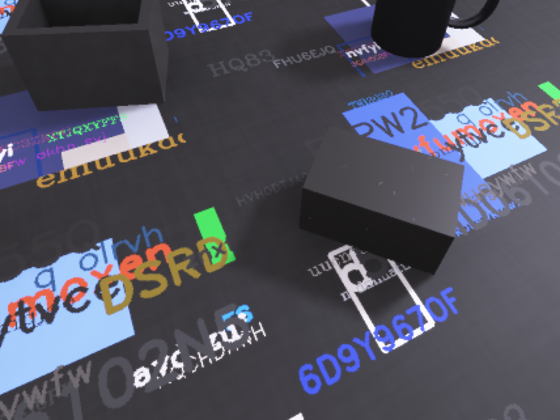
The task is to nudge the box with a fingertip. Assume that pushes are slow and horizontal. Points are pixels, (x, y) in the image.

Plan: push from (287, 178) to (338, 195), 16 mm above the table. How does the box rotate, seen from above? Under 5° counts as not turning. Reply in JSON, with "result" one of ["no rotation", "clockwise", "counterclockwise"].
{"result": "no rotation"}
